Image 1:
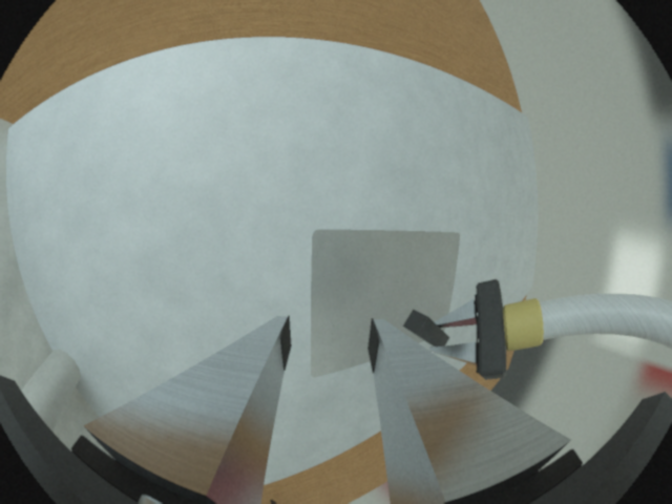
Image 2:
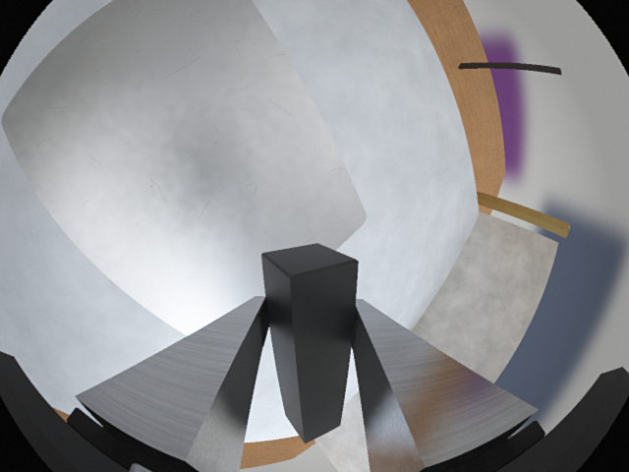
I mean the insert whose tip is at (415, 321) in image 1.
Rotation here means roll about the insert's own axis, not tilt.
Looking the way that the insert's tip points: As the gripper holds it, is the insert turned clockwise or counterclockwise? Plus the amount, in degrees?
counterclockwise, 31°
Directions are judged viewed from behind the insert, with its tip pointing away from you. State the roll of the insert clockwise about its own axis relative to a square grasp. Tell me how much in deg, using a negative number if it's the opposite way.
-31
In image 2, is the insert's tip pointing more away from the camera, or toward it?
away
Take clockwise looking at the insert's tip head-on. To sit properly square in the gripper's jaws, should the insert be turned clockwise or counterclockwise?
counterclockwise
